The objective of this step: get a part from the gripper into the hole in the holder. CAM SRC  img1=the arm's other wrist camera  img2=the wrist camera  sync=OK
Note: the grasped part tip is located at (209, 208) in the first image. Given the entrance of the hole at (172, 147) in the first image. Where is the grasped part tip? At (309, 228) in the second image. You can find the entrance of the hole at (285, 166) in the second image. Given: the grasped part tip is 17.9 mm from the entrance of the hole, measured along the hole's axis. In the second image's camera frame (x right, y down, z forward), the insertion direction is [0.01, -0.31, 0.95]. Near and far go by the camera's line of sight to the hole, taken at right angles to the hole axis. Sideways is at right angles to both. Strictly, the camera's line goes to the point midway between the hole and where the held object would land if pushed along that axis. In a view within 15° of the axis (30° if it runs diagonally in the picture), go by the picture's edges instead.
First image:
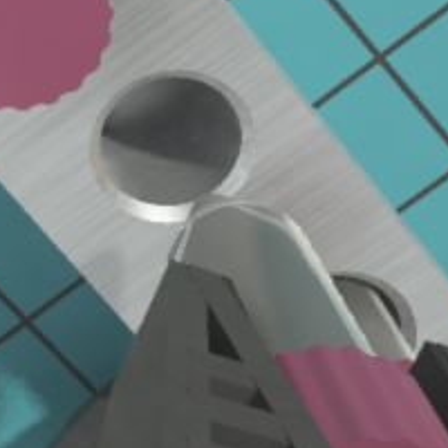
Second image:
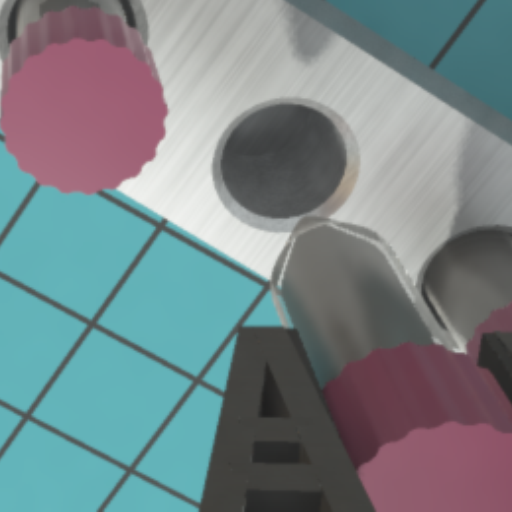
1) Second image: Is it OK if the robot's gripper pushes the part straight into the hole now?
Yes. It's lined up and straight, so push it straight in.
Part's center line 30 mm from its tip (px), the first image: (279, 356)
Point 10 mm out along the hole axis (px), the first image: (189, 182)
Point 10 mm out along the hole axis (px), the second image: (300, 196)
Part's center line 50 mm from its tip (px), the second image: (429, 474)
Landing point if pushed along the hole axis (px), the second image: (282, 172)
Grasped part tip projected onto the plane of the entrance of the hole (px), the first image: (179, 142)
